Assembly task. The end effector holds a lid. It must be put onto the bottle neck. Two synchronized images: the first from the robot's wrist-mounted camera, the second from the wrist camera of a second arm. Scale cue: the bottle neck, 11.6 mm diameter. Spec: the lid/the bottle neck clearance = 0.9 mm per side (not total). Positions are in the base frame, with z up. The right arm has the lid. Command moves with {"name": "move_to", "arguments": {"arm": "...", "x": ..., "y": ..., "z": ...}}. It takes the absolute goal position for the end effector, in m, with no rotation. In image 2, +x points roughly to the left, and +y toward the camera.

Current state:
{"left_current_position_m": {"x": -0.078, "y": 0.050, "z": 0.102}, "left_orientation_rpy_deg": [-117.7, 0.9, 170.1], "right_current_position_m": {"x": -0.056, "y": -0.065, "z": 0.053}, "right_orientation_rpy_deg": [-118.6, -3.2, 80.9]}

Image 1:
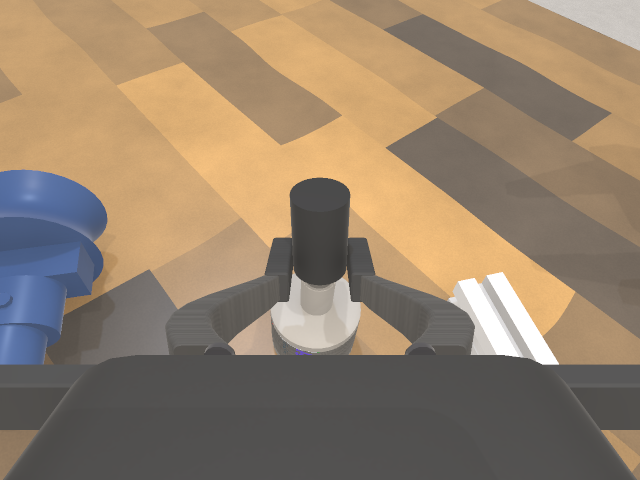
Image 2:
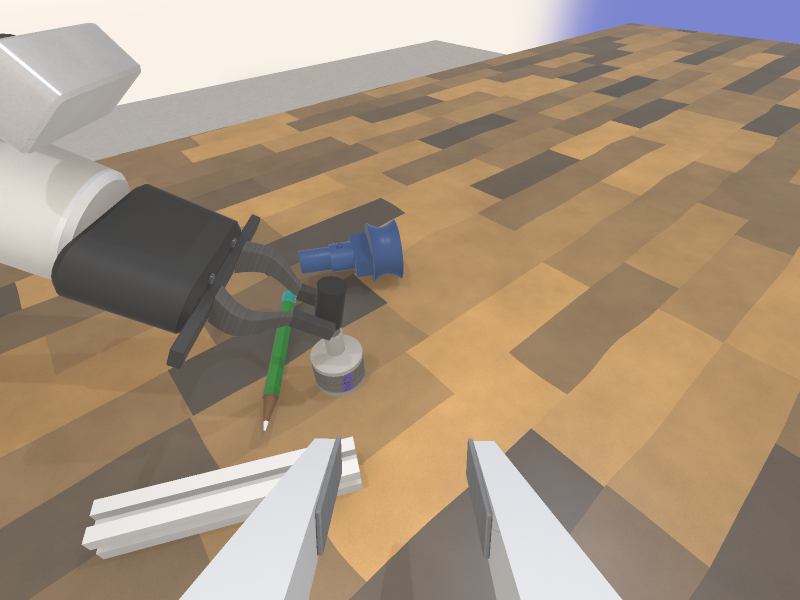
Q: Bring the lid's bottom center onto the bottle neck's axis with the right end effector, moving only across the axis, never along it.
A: {"name": "move_to", "arguments": {"arm": "right", "x": -0.058, "y": -0.065, "z": 0.053}}
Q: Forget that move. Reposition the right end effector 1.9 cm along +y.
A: {"name": "move_to", "arguments": {"arm": "right", "x": -0.056, "y": -0.046, "z": 0.053}}
